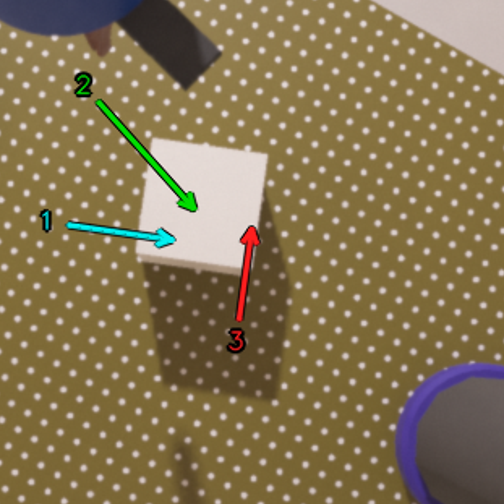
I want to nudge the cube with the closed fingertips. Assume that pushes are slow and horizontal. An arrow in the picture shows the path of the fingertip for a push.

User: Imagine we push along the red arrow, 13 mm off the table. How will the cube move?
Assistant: It slides, and turns counterclockwise by about 30° (seen from above).
